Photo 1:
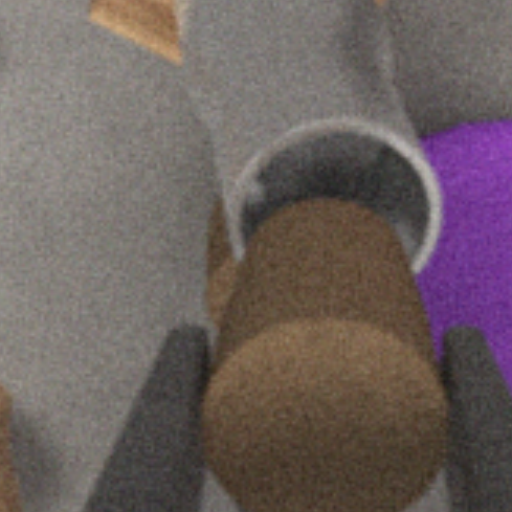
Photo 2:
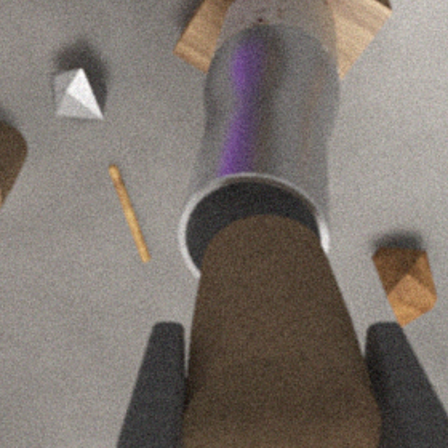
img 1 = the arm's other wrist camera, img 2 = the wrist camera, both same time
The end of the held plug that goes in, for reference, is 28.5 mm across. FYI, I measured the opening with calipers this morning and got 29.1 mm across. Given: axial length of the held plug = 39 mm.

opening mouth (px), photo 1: (336, 220)
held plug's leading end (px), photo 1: (325, 276)
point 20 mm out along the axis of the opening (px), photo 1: (355, 284)
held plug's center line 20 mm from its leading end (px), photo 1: (325, 347)
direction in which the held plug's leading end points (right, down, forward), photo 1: [0.00, -0.33, 0.94]
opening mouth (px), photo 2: (252, 241)
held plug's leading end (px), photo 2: (264, 267)
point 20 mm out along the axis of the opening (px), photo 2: (244, 303)
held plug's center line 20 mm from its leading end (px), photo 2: (272, 341)
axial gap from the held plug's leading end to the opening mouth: 1.2 cm
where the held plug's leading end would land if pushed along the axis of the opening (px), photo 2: (268, 231)
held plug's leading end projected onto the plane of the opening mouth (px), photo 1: (314, 237)
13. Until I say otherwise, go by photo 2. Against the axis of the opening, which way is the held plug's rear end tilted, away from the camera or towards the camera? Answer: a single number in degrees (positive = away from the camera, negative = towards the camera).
0
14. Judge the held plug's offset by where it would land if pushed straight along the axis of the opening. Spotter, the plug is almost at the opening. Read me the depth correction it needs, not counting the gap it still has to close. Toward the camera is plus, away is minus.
-3 mm
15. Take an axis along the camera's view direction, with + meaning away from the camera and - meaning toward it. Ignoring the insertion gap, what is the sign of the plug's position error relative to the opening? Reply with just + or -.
-
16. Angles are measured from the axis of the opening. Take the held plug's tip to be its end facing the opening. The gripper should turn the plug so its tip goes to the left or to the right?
So the tip goes to the right.
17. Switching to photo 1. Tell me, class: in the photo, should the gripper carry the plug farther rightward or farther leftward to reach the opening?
It should carry it farther rightward.
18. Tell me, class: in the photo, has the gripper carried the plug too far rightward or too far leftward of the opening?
It has carried it too far leftward.
